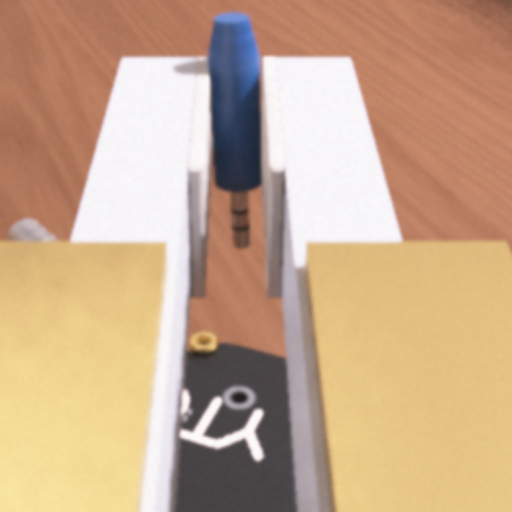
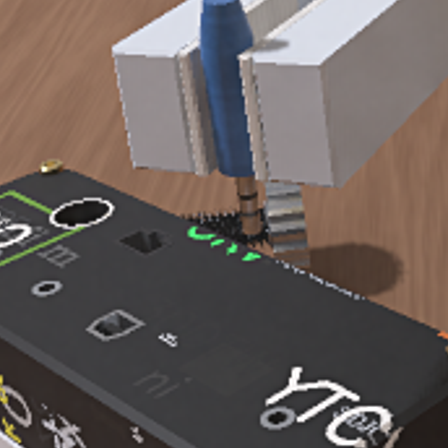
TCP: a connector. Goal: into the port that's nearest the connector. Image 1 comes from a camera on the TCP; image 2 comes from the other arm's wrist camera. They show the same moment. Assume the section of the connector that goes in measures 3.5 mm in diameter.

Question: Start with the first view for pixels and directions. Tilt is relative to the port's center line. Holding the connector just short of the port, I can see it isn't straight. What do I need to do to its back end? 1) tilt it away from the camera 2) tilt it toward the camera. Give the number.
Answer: 2
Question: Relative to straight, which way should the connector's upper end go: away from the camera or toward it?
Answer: Its upper end should go toward the camera.
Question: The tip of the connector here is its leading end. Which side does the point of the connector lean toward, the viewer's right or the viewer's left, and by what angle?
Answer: The viewer's right, 2.4°
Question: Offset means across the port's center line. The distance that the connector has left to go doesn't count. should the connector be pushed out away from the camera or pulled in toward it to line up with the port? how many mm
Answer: pushed out away from the camera, 1.3 mm
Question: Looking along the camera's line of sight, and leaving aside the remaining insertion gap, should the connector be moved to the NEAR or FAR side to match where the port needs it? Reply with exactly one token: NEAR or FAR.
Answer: FAR
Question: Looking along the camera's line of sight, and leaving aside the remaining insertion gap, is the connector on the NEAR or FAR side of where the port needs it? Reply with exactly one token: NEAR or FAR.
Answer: NEAR
